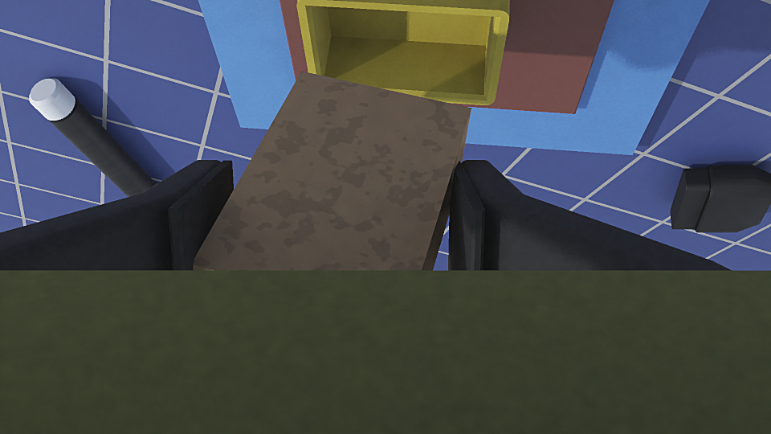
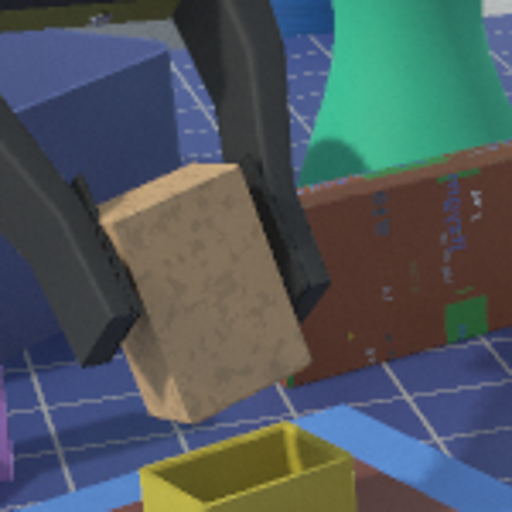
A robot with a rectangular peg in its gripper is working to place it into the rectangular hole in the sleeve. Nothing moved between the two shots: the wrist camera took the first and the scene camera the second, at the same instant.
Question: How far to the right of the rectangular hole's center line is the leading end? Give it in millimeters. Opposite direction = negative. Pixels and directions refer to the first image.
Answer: -1.9
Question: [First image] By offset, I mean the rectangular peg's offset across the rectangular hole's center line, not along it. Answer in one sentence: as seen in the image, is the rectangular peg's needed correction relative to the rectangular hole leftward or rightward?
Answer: Its needed correction is rightward.
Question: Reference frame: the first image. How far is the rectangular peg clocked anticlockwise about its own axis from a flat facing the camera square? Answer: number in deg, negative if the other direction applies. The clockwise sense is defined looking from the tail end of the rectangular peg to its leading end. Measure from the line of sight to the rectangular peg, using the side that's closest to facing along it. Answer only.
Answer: 14
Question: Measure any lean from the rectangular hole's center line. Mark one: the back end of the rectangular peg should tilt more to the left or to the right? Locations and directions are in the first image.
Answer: right
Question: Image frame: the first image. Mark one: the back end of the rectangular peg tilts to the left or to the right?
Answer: left
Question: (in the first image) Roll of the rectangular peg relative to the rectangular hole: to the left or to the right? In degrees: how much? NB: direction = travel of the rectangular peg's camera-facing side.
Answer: Right, 2°
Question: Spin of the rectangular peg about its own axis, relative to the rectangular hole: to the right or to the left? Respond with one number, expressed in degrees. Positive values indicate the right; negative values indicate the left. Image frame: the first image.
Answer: 2
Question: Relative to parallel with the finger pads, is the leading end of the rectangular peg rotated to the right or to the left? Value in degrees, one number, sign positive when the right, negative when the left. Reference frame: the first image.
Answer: 16
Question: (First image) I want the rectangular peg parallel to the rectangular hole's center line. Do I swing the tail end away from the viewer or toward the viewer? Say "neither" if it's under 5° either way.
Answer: Away
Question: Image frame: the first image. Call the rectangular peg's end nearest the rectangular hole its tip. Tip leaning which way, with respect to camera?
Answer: Away from the camera.
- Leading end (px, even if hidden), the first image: (384, 127)
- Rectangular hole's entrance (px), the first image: (402, 56)
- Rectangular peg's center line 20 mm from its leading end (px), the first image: (353, 201)
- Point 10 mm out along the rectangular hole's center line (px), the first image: (397, 95)
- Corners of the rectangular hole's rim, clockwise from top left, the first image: (310, 8), (495, 19), (483, 98), (322, 87)
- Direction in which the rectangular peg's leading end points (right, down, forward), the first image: [0.27, -0.72, 0.64]
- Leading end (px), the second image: (232, 392)
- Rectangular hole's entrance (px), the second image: (246, 462)
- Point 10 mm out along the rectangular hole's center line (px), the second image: (242, 421)
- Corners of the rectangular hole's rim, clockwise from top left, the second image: (150, 469), (283, 426), (341, 456), (206, 501)
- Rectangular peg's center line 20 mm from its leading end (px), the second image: (200, 309)
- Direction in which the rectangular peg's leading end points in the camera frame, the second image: [0.29, 0.90, 0.32]
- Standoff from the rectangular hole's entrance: 17.8 mm
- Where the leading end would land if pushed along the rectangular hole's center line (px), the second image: (239, 465)
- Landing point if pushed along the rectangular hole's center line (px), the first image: (392, 56)
